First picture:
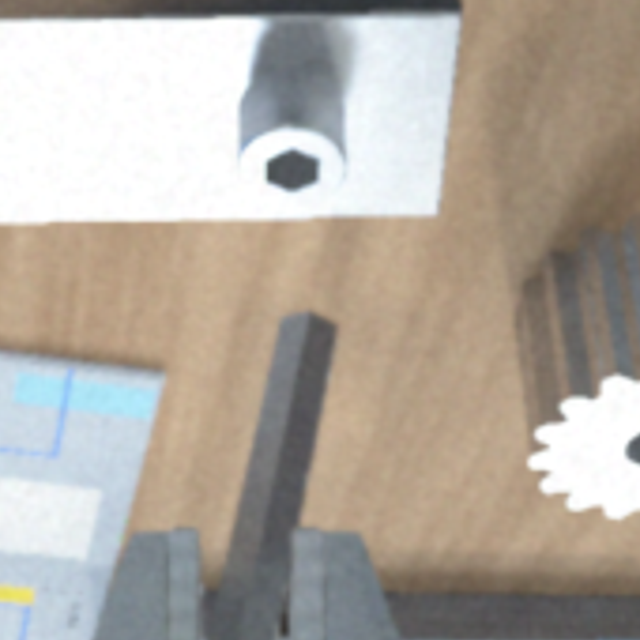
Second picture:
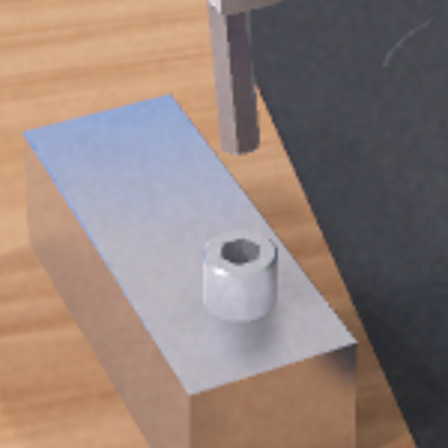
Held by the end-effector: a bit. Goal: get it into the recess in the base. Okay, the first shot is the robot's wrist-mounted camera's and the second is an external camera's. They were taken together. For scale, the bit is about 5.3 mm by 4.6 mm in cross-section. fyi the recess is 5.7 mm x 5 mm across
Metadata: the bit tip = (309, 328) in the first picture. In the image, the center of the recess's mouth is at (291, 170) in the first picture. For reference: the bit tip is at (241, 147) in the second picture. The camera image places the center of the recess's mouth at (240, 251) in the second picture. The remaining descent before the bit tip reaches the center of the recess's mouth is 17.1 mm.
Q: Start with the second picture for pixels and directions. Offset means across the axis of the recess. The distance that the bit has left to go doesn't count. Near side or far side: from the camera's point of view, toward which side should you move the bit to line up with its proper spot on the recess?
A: Far side
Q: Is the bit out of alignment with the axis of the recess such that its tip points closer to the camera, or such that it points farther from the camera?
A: closer
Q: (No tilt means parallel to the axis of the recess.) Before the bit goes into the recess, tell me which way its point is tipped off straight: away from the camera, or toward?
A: Toward
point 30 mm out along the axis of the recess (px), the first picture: (298, 457)
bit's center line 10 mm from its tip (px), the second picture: (234, 73)
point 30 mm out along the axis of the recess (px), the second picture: (240, 55)
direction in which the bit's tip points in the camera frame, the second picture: [0.07, 0.96, 0.29]
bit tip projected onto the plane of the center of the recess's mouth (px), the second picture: (241, 257)
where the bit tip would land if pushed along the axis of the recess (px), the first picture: (305, 174)
